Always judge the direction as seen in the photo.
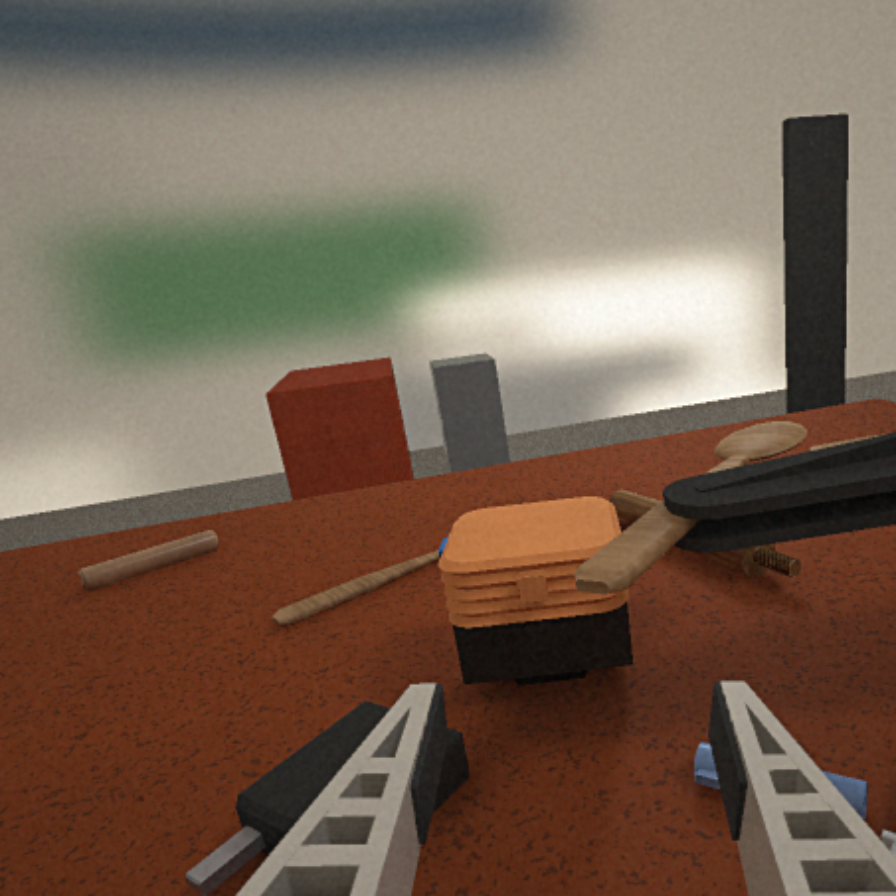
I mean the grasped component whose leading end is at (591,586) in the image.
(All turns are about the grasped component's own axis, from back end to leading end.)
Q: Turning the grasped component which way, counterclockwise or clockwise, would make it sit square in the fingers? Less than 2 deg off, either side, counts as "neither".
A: clockwise

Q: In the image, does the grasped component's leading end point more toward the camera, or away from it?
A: toward

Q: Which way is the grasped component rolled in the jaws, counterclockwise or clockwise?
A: counterclockwise
